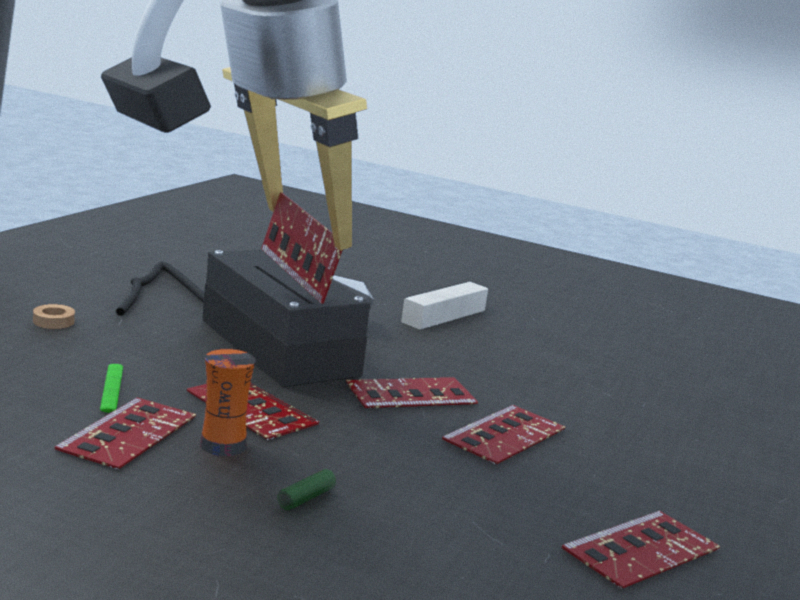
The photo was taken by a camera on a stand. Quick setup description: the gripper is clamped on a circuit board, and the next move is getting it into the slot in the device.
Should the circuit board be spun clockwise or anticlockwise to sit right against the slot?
clockwise

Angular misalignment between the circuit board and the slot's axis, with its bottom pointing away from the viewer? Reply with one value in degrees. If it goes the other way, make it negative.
2

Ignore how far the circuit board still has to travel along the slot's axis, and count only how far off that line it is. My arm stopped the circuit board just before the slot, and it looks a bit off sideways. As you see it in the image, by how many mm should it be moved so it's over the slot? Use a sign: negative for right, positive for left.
+4.7 mm

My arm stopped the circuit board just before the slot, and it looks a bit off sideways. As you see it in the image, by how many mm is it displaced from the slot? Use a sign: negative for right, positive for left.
-4.7 mm

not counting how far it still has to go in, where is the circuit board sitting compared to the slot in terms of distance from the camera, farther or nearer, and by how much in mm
nearer, 43.1 mm

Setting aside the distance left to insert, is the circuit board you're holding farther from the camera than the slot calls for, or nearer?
Nearer

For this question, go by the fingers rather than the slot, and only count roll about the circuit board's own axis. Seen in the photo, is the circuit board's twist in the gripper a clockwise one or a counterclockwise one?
It's a counterclockwise twist.

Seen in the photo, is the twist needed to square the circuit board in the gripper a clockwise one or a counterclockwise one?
It's a clockwise twist.

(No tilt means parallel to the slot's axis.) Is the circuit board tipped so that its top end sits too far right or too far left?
right

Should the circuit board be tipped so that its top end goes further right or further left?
left

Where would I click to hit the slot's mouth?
(282, 284)

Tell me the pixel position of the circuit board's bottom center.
(291, 275)

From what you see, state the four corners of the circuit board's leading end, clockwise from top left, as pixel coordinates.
(262, 250), (264, 250), (322, 302), (319, 302)

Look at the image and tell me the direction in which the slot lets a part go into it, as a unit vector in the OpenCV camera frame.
[-0.13, 0.94, 0.31]

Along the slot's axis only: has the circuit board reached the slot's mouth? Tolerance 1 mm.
no

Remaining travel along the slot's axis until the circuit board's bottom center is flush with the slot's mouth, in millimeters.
20.0 mm

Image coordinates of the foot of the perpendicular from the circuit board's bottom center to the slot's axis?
(285, 254)

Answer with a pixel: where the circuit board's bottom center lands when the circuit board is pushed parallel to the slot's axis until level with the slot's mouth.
(287, 307)
